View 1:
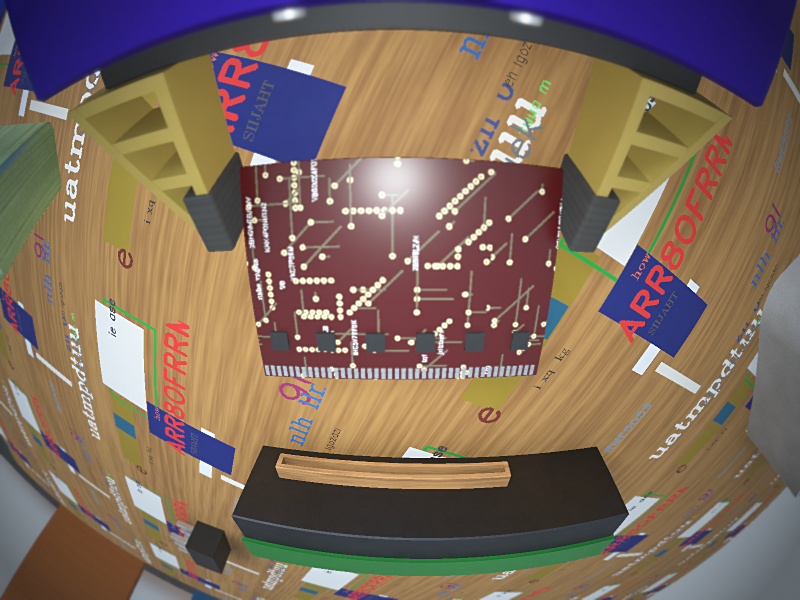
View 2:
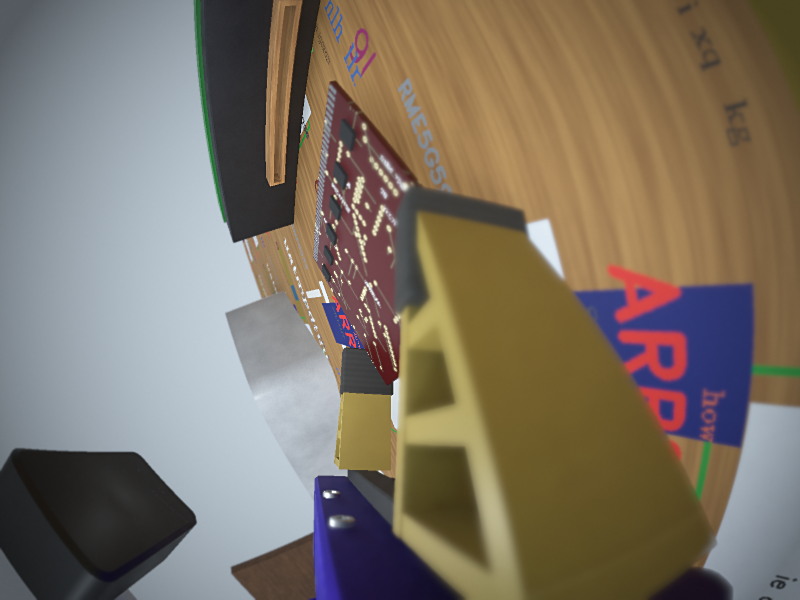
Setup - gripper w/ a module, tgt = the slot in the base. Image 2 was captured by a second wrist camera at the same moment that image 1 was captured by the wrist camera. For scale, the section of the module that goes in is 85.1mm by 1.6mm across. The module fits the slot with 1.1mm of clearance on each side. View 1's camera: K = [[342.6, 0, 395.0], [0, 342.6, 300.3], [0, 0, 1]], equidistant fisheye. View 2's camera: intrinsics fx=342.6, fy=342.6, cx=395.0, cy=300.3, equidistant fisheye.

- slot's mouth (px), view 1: (391, 469)
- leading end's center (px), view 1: (401, 378)
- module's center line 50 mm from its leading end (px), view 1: (402, 206)
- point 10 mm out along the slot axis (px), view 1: (391, 453)
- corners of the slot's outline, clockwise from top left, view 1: (283, 456), (503, 464), (505, 472), (281, 463)
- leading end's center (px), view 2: (319, 192)
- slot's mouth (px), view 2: (280, 108)
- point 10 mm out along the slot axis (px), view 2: (287, 122)
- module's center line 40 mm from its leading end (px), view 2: (380, 293)
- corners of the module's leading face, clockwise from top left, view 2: (328, 87), (334, 86), (316, 253), (313, 254)
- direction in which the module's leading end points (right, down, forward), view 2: [-0.51, -0.83, 0.22]
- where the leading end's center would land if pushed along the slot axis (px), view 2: (279, 115)
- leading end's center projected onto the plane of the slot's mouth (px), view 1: (401, 470)
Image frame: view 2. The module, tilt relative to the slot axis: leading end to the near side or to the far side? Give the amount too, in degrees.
near side, 1 degree
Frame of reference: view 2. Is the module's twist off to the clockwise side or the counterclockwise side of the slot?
counterclockwise
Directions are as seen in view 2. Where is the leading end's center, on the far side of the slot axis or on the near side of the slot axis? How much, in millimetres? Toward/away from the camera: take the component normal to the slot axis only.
far side, 3.2 mm
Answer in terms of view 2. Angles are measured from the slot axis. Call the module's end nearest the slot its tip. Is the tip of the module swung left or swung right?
It's swung left.
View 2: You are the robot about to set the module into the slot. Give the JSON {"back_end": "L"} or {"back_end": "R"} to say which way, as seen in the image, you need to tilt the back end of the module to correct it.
{"back_end": "L"}
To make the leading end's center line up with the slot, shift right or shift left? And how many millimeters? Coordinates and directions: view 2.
right, 1.5 mm
